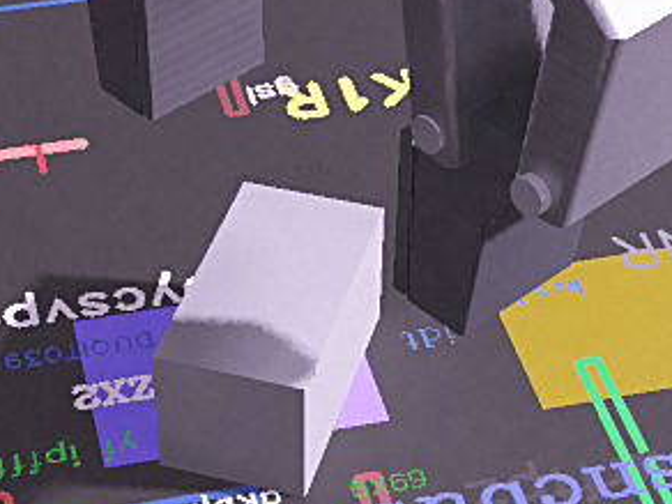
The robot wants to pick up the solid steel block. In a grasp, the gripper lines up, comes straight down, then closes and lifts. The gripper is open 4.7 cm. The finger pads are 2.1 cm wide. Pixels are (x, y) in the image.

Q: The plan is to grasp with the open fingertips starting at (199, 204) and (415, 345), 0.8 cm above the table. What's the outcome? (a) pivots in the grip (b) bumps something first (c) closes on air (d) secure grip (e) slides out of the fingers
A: d
